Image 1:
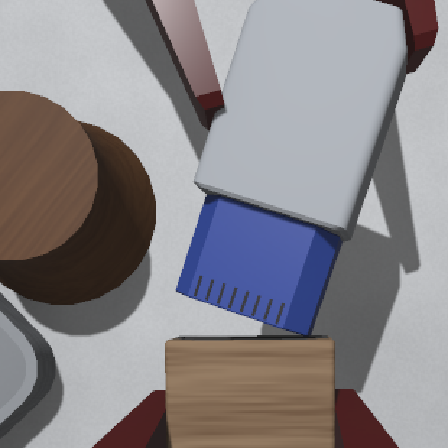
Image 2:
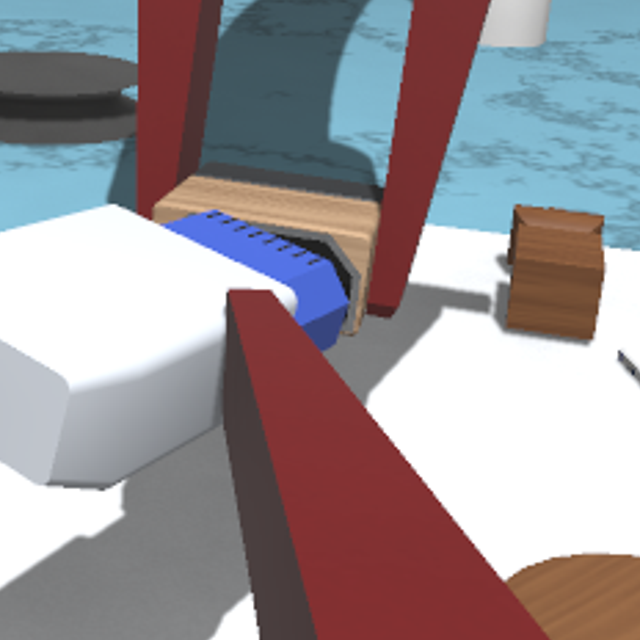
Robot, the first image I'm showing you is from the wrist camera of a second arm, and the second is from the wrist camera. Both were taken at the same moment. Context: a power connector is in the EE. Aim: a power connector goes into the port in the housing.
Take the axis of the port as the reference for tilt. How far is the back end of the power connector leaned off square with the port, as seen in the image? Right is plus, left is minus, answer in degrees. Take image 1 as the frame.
19°
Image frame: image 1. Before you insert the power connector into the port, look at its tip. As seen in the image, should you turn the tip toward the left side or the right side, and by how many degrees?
The right side, 19 degrees
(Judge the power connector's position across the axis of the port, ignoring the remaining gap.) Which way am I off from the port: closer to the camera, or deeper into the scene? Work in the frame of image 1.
Closer to the camera.
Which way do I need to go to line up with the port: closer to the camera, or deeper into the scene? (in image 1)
Deeper into the scene.
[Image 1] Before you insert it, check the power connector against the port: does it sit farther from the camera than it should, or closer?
Closer
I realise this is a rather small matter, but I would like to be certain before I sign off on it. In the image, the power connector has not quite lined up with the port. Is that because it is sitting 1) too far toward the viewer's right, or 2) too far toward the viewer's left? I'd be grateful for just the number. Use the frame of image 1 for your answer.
2
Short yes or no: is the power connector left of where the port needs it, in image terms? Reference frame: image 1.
Yes
